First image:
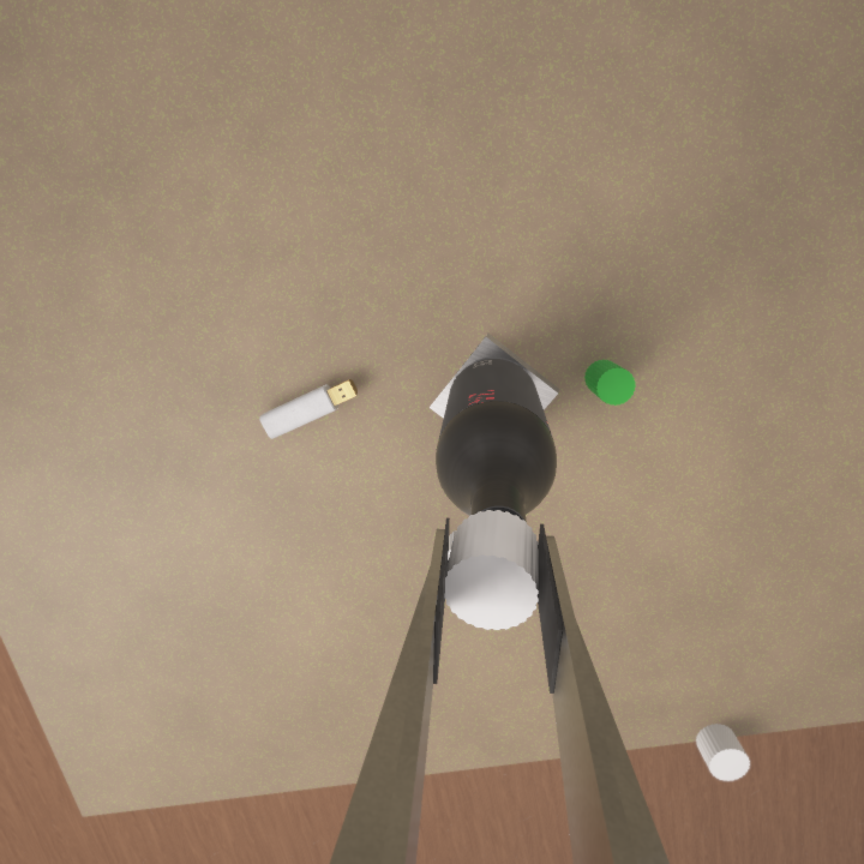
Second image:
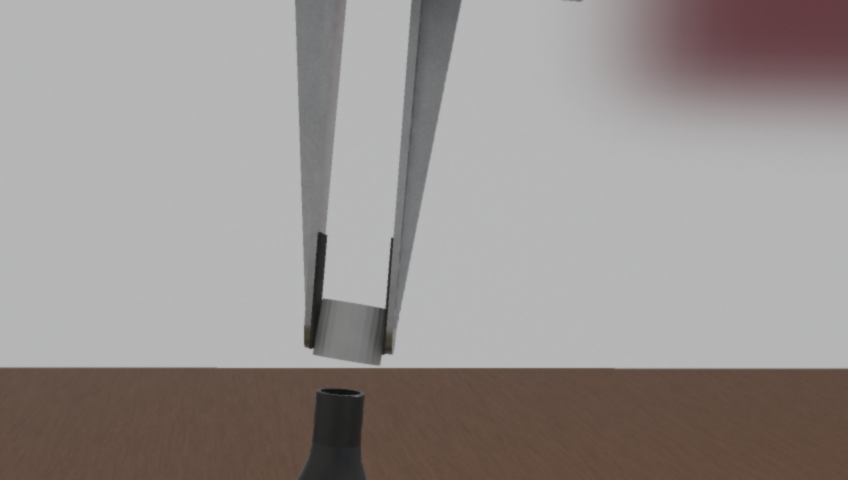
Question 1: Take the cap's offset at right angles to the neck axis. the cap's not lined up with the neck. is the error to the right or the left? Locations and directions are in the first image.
to the left
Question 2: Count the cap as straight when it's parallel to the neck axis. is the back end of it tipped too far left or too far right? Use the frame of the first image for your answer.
left
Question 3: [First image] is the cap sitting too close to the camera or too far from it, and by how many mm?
too close to the camera, 2 mm
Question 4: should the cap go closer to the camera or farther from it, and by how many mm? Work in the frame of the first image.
farther from the camera, 2 mm
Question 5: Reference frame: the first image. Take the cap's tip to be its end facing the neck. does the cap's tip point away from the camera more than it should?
no
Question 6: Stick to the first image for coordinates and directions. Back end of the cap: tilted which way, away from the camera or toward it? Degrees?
Away from the camera, 6°
